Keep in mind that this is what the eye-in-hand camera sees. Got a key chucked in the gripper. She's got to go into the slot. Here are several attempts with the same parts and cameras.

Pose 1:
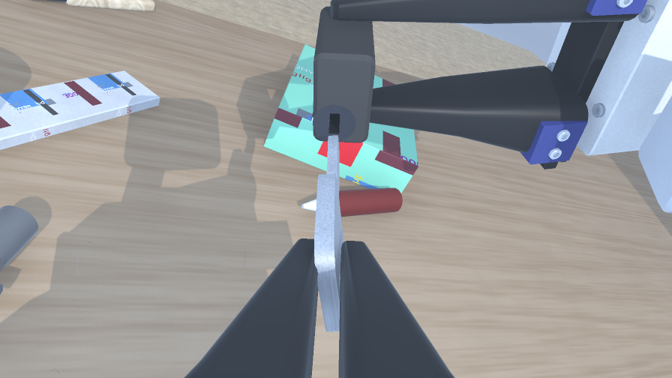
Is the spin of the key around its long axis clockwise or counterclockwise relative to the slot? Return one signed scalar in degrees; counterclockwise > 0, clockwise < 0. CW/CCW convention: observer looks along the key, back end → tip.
7
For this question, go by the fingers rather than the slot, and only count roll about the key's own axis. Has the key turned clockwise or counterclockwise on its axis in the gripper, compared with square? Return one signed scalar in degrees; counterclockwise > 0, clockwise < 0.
7

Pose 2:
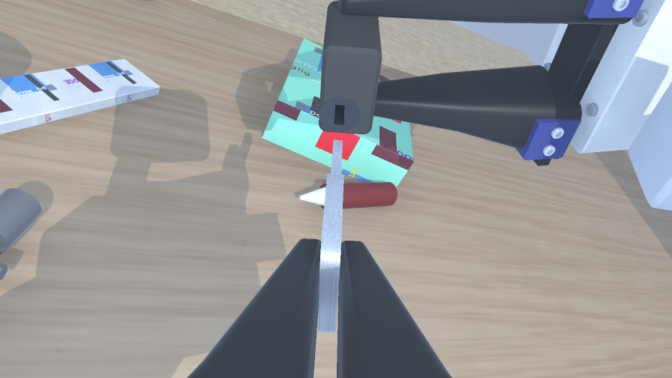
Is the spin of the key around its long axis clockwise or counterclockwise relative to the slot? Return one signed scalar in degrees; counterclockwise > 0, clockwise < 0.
2
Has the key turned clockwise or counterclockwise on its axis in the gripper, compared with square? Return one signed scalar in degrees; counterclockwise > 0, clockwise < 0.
0

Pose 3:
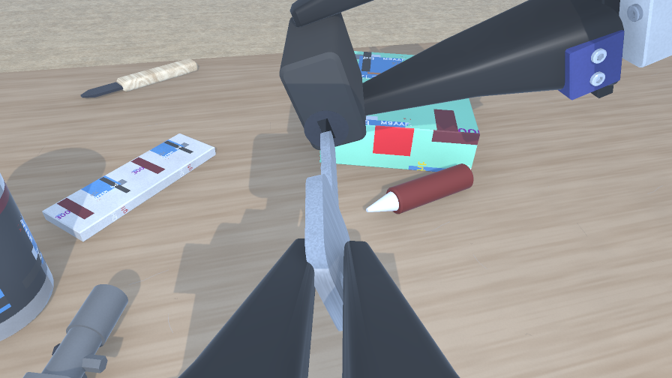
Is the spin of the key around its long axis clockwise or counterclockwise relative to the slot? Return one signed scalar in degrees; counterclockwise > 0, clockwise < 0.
-4
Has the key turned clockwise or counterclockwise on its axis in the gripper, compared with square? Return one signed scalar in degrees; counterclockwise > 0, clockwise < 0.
17
